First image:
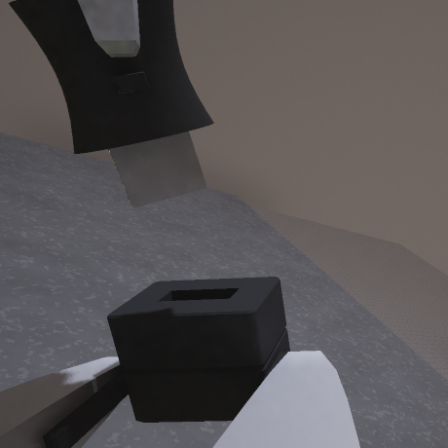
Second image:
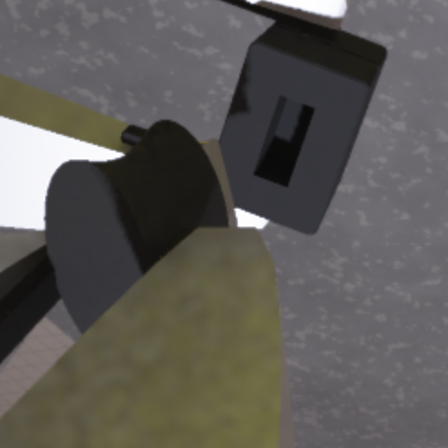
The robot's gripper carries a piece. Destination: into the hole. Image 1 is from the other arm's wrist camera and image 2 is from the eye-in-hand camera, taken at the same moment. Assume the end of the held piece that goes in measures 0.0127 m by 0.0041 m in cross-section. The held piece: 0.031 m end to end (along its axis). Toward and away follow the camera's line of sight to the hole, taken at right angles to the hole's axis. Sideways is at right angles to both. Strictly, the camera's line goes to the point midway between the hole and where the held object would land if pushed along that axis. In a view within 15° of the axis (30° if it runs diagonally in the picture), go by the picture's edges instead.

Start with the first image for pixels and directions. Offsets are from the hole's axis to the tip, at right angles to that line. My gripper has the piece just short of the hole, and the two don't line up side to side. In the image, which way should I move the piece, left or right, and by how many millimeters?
Right, 1.6 mm

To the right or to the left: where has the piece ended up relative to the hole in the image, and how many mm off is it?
To the left, 1.6 mm

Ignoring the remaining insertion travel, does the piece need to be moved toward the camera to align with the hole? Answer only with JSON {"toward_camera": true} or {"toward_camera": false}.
{"toward_camera": false}

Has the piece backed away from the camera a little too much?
No

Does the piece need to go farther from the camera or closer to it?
Farther from the camera, by 4.4 mm.

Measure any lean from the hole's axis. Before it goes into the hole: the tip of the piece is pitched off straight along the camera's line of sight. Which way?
Away from the lens

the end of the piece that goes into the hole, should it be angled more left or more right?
left

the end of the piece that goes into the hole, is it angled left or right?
right
